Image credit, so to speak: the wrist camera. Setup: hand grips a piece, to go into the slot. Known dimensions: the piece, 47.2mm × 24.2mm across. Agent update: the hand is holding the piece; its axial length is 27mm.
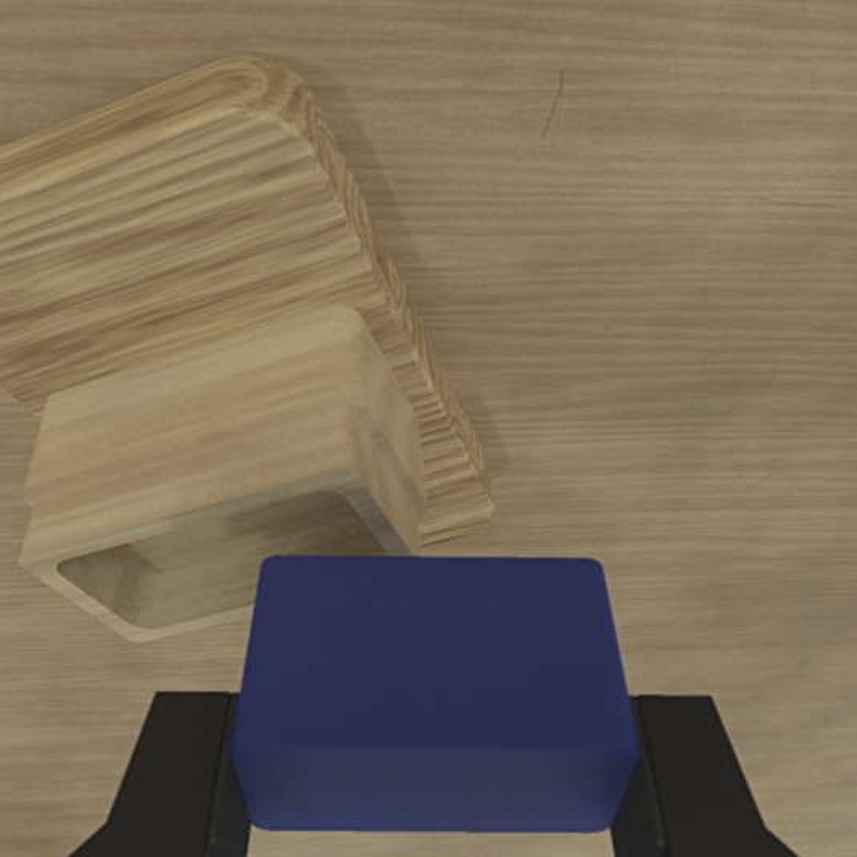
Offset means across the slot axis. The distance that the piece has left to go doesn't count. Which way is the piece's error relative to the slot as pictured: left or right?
Right

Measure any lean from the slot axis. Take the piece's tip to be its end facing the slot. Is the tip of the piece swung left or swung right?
It's swung right.

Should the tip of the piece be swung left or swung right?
It should be swung left.

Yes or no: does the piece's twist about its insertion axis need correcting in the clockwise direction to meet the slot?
No

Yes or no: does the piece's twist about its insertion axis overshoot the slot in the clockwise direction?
Yes

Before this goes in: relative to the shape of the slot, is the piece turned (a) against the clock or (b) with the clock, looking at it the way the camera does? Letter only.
b

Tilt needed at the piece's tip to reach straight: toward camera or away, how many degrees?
Toward, 6.8°

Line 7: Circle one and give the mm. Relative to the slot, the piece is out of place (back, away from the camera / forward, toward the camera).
Forward, toward the camera, 10.2 mm
